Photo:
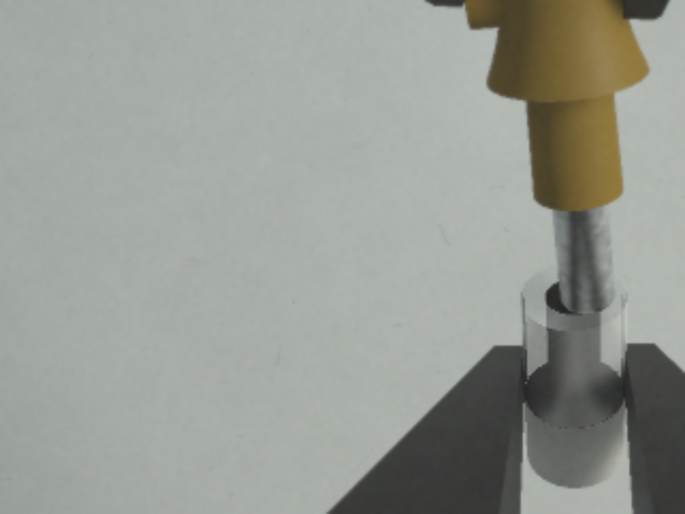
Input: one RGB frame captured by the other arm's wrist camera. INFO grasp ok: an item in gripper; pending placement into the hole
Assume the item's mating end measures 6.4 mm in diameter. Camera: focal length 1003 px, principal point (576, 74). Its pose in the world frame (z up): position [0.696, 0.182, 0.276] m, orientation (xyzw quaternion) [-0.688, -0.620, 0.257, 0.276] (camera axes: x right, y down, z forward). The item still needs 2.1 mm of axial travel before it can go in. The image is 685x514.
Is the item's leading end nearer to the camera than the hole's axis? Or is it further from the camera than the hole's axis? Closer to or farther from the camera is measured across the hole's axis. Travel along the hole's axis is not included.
nearer
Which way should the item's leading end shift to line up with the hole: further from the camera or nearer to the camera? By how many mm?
further, 3.5 mm
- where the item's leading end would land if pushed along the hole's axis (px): (588, 315)
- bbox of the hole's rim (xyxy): [546, 279, 600, 313]
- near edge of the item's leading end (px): (588, 313)
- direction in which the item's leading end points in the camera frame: [0.08, 0.95, 0.30]
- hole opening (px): (573, 296)
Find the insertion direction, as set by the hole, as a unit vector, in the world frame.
[0.34, -0.03, -0.94]
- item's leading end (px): (588, 300)
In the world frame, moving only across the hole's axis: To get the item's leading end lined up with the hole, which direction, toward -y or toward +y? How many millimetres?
-y, 1.5 mm
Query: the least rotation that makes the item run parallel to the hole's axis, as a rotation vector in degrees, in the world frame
[-3, 8, -1]
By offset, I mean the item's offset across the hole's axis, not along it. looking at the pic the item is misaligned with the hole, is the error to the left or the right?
to the right
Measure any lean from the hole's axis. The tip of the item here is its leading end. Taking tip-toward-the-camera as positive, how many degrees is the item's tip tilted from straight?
8 degrees
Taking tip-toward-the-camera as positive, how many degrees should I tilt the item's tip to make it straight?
-8 degrees
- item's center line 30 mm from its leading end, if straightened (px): (586, 67)
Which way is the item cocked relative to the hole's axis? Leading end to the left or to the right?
right
